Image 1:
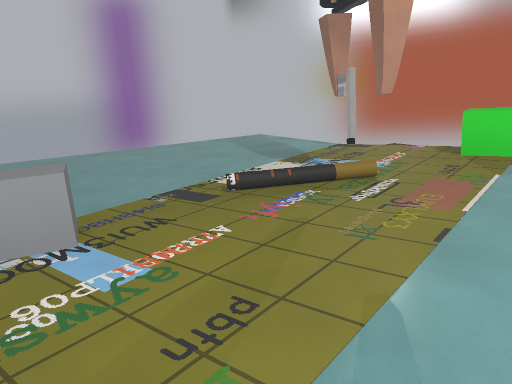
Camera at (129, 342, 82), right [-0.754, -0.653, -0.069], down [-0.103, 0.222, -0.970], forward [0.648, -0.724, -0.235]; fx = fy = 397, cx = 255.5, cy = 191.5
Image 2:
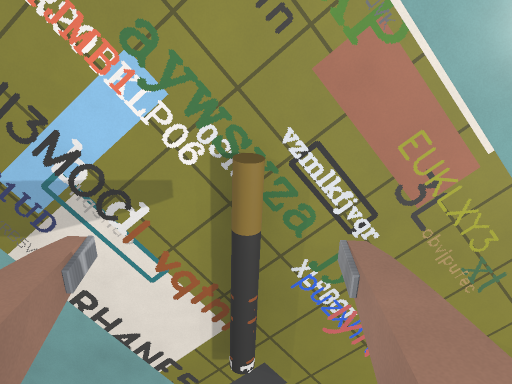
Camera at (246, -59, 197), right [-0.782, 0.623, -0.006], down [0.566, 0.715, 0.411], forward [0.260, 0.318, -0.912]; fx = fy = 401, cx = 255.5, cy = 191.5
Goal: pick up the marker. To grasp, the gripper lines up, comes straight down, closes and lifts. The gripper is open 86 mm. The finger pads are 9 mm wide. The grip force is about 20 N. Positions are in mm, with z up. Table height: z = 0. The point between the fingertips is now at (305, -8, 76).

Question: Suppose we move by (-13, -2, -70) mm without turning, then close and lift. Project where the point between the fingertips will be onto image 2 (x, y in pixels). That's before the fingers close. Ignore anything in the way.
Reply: (248, 157)

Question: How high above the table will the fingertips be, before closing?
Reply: 6 mm

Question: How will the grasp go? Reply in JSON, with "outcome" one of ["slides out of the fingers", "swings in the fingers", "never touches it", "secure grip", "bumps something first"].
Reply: {"outcome": "secure grip"}
